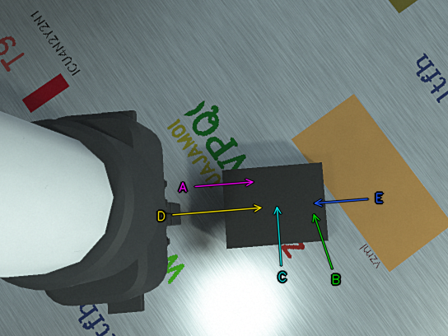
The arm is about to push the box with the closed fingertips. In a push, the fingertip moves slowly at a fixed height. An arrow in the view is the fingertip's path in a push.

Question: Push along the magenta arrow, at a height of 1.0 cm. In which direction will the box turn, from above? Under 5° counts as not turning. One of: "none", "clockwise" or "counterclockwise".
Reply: clockwise
